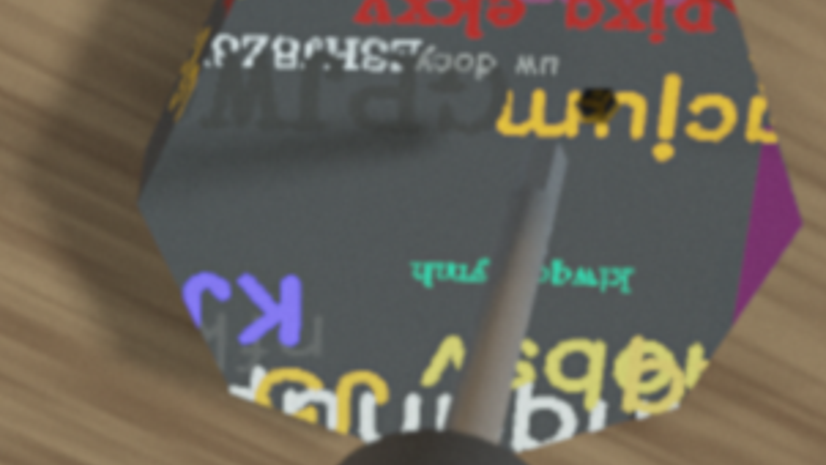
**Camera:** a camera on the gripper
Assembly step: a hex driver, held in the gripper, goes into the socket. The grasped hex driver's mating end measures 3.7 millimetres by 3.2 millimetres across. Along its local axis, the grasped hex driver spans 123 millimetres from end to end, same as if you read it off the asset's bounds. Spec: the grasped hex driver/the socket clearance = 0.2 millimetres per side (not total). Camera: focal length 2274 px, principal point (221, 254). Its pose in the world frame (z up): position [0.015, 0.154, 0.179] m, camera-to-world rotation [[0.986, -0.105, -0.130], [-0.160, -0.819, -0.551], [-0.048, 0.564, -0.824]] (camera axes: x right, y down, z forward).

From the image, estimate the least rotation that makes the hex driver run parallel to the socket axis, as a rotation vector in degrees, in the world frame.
[9, 9, 0]
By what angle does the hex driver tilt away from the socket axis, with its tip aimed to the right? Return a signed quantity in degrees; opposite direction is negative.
+8.7
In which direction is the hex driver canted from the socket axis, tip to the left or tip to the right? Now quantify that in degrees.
Right, 8.7°
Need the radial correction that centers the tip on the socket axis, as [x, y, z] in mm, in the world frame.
[4.8, -0.3, 0.0]
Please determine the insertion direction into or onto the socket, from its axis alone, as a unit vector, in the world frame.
[0.00, 0.00, -1.00]
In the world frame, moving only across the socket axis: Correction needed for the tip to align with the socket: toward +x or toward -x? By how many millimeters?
+x, 4.8 mm
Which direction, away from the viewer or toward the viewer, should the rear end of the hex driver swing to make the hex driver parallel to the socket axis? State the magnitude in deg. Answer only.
Away, 9.9°
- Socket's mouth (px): (596, 105)
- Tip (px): (544, 157)
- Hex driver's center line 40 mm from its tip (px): (479, 400)
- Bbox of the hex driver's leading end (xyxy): [522, 137, 566, 176]
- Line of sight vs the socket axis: 31.2°
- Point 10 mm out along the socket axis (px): (607, 170)
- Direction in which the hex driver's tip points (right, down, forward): [0.23, -0.43, 0.87]
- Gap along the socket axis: 7.5 mm
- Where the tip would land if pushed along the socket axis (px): (538, 109)
